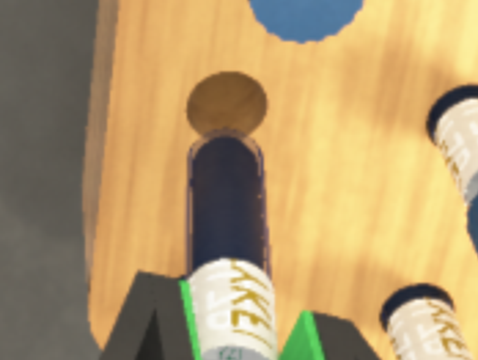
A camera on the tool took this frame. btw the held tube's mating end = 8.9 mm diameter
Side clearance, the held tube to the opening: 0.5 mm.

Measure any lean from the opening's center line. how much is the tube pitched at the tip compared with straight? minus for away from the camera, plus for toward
-1.7°
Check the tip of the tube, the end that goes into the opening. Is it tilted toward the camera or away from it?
Away from it
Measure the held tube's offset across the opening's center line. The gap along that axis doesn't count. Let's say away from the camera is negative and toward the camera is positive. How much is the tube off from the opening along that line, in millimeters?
-1.0 mm
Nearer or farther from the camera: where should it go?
nearer
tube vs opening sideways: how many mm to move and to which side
1.6 mm, right
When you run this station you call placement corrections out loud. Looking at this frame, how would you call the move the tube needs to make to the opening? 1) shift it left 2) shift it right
2
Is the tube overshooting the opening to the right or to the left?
left
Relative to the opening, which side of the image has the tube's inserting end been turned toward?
Right
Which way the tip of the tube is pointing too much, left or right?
It points too much to the right.
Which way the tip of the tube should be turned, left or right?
It should be turned to the left.
